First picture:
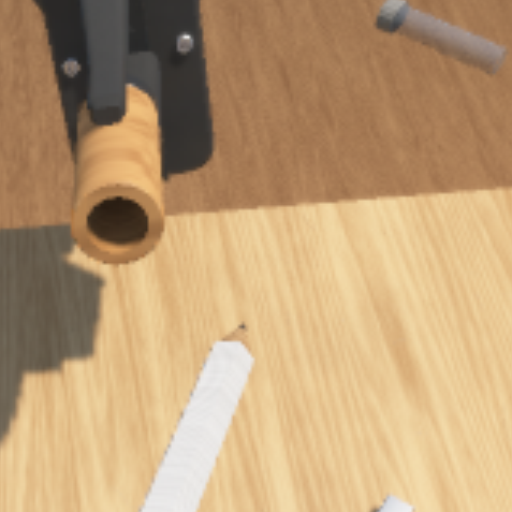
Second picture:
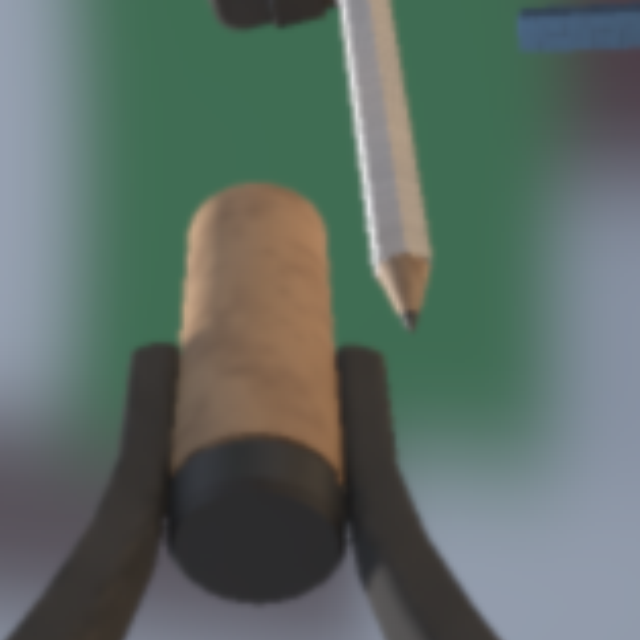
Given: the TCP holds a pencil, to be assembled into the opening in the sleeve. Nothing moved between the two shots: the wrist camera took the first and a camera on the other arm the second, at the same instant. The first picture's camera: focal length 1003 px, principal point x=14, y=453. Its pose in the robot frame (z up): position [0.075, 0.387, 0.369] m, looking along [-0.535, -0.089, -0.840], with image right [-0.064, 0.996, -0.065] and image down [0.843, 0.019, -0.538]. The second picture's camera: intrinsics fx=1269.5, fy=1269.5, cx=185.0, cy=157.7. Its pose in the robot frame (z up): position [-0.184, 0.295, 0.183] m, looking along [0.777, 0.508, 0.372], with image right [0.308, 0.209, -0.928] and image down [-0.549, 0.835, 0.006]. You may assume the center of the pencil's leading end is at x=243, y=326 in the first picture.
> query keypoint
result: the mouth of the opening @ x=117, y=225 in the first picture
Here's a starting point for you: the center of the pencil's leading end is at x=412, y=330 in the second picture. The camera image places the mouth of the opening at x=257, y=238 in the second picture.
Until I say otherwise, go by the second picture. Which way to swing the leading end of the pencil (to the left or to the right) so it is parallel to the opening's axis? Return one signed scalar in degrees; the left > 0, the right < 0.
1
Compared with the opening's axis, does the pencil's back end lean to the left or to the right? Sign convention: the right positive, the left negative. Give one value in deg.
-1
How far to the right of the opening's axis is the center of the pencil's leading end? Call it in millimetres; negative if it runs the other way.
19.5
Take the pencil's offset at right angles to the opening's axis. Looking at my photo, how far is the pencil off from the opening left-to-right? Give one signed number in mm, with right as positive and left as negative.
+19.5 mm
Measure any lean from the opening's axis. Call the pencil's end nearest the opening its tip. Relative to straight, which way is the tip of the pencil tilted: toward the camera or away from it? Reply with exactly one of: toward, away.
away
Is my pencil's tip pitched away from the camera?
Yes.
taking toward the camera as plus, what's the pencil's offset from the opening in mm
-22.7 mm
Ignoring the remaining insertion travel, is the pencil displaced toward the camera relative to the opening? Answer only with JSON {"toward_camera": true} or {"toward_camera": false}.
{"toward_camera": false}
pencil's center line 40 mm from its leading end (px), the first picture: x=187, y=462
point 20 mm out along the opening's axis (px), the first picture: x=116, y=284
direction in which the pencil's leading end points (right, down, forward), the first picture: [0.38, -0.64, 0.67]
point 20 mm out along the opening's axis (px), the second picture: x=258, y=156
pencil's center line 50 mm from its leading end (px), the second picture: x=375, y=74
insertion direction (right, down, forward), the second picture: [-0.05, 0.53, -0.85]
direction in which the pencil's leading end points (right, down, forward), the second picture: [0.01, 0.76, -0.65]
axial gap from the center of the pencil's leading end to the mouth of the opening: 6.8 mm
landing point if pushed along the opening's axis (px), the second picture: x=417, y=363
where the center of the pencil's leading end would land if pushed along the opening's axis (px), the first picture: x=240, y=306
